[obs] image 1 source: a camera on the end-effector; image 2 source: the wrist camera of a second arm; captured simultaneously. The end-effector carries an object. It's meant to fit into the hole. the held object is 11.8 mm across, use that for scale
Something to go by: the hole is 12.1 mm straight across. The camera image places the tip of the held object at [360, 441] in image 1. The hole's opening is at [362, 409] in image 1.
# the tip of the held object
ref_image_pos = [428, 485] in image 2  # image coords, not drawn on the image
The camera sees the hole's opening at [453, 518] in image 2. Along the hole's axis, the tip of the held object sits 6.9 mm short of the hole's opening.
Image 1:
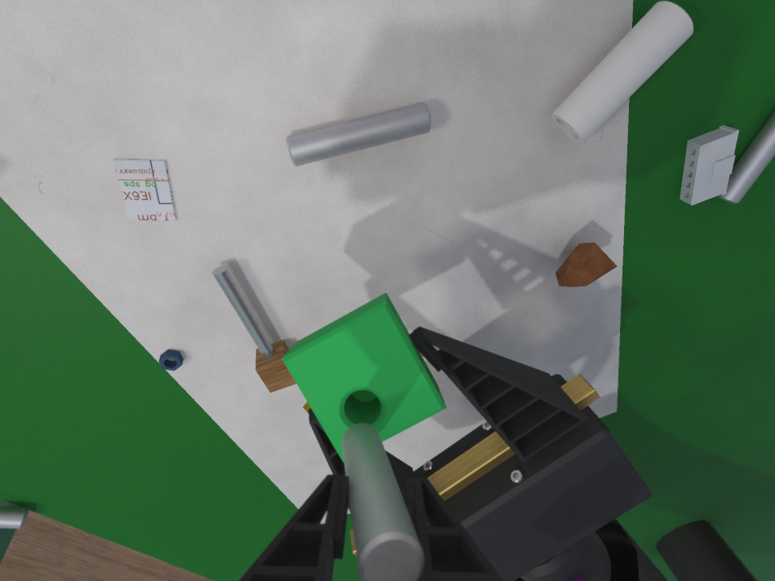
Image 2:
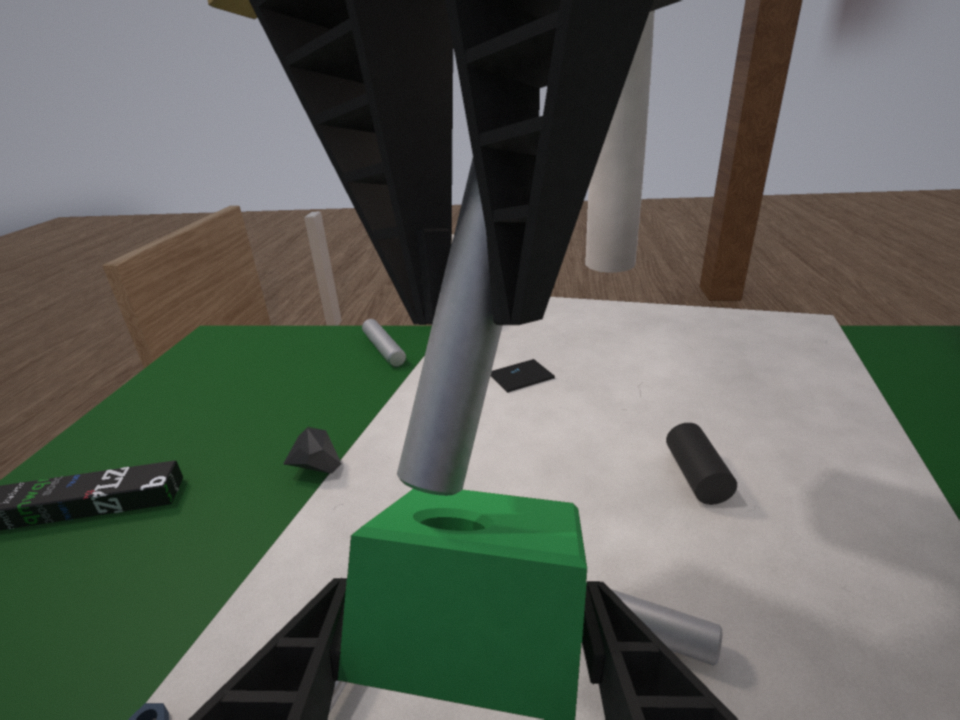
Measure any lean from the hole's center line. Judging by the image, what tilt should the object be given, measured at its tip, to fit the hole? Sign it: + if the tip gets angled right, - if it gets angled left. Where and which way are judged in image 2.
9°
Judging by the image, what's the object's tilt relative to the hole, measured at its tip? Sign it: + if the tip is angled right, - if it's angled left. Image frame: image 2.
-9°
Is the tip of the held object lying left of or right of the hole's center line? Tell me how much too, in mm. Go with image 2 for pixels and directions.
Left, 4.9 mm
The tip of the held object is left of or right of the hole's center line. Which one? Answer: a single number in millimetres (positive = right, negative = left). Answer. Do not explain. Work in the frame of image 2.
-4.9
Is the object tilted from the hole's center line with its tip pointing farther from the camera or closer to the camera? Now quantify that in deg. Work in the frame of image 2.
Farther, 3°
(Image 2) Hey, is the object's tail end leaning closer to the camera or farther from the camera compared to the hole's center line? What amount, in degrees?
Closer, 3°
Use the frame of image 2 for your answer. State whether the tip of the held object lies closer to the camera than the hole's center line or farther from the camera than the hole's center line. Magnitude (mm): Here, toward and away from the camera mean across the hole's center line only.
Closer, 5.4 mm
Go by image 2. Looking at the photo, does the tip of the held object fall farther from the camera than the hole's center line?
No
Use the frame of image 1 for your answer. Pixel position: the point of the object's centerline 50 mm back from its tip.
[386, 542]
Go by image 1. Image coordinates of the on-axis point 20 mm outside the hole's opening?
[359, 437]
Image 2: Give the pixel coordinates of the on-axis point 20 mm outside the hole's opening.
[462, 410]
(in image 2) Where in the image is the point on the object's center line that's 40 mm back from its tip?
[483, 260]
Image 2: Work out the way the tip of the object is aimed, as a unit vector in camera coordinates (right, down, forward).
[-0.24, 0.97, 0.03]
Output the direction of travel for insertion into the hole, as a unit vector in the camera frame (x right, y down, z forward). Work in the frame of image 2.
[-0.08, 1.00, -0.02]
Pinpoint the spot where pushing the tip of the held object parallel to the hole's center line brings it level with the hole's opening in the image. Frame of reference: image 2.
[425, 525]
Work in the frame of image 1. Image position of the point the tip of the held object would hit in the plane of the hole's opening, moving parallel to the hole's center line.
[362, 431]
